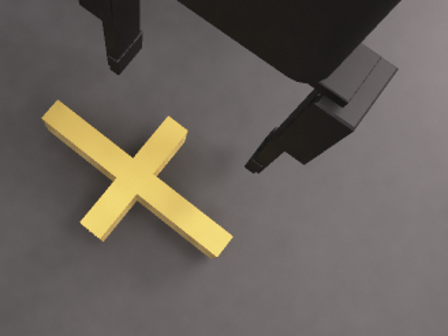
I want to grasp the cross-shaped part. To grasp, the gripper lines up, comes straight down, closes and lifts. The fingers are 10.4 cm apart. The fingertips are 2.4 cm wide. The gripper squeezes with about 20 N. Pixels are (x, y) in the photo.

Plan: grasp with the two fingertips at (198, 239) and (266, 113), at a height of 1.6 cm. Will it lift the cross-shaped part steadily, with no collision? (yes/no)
no
